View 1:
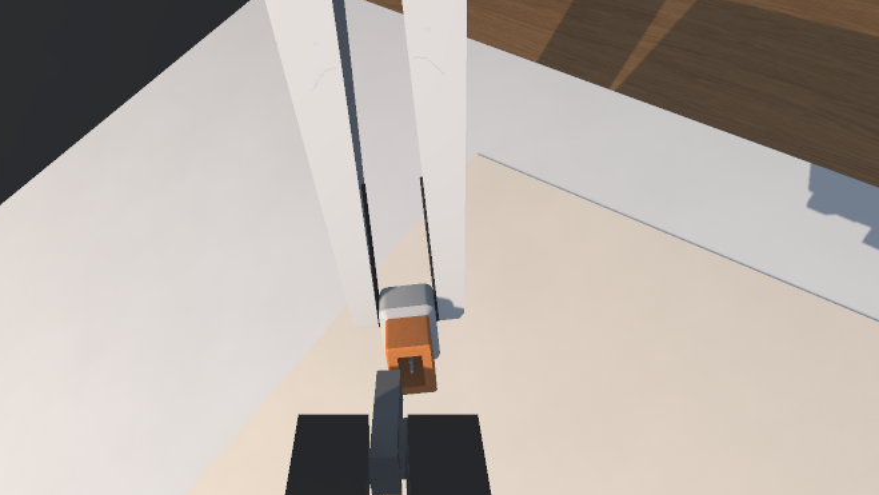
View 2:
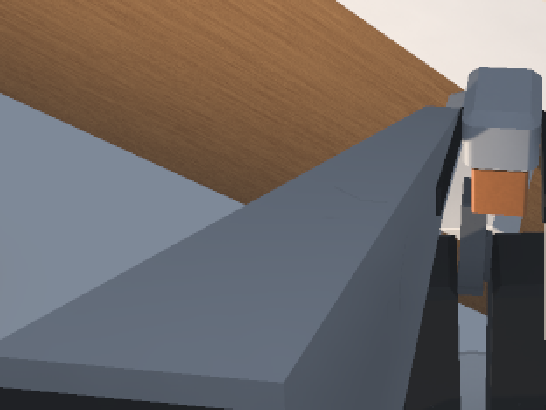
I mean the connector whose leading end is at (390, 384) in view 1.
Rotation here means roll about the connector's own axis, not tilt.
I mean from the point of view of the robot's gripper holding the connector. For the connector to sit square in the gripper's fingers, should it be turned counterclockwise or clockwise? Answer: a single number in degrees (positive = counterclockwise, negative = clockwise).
-5
